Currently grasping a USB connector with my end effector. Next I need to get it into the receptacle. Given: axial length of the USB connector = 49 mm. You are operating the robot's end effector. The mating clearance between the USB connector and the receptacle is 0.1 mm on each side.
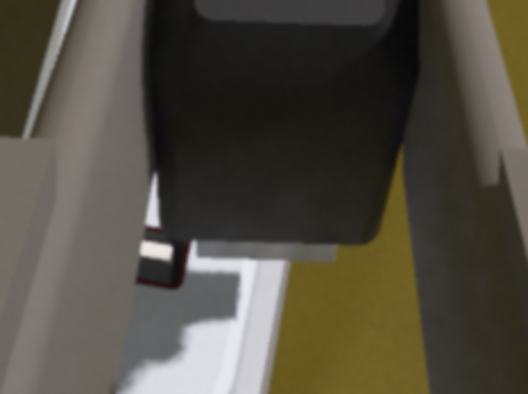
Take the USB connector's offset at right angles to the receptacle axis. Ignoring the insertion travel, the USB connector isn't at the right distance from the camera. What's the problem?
It's too close to the camera.
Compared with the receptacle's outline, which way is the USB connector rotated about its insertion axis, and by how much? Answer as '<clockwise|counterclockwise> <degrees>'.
counterclockwise 9
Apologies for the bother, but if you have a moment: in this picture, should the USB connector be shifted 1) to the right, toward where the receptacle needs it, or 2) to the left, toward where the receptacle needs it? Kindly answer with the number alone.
2
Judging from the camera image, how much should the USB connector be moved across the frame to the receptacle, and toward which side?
13.3 mm toward the left
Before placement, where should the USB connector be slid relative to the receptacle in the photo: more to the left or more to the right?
It should be slid more to the left.
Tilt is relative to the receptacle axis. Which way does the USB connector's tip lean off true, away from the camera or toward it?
Away
